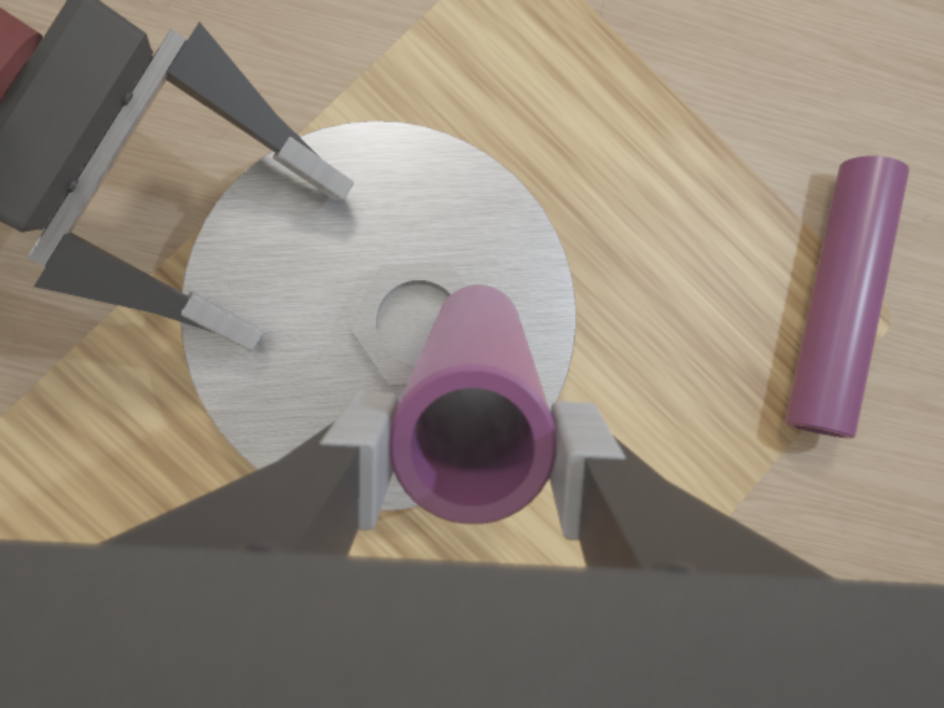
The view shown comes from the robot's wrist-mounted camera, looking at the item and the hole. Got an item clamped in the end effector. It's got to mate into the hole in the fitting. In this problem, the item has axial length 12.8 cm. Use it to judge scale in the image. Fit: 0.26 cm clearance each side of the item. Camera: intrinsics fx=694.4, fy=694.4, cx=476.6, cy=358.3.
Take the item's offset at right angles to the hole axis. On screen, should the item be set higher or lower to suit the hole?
higher
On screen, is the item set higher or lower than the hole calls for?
lower
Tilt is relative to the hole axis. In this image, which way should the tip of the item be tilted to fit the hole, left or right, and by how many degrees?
Left, 7 degrees
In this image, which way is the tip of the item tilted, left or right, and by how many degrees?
Right, 7 degrees
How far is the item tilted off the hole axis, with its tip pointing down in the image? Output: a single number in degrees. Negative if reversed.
-16
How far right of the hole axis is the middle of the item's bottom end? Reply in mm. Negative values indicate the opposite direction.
19.5
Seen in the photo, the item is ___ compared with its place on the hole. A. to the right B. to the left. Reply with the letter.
A
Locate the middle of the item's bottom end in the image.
(478, 326)
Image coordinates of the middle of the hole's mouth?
(419, 322)
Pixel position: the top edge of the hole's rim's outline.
(419, 279)
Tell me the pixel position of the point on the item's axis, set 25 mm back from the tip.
(477, 339)
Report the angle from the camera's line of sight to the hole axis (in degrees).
7
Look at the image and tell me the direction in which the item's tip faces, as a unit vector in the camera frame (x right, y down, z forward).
[0.01, -0.21, 0.98]
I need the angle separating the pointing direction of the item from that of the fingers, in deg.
0
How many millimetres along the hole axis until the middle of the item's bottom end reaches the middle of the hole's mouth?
Hard to tell when looking along the axis: about 17 to 47 mm. A look from the side would help.
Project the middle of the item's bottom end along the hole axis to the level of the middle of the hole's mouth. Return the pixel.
(467, 336)
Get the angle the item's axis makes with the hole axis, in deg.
17
